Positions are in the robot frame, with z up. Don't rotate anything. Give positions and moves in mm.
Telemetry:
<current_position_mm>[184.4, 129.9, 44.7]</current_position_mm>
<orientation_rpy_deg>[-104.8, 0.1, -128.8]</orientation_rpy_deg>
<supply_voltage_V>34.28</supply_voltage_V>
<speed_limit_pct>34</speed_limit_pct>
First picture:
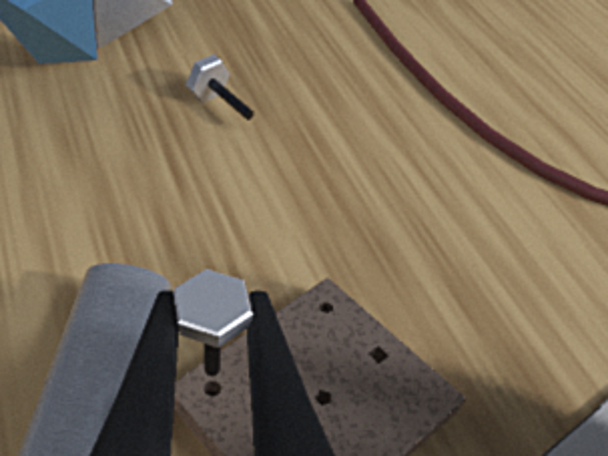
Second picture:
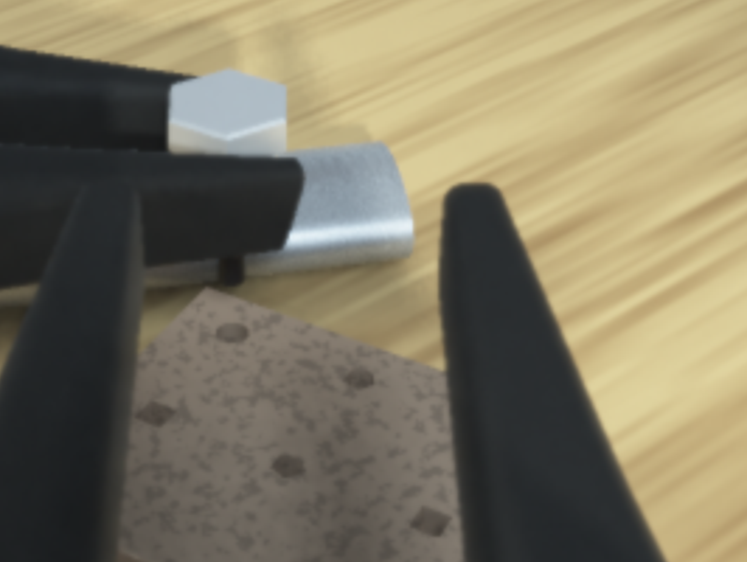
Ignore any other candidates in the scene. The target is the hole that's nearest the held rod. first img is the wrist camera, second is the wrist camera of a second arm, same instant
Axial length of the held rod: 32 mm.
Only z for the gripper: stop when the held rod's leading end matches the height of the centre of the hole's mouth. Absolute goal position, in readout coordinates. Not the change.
[184.4, 129.9, 33.8]
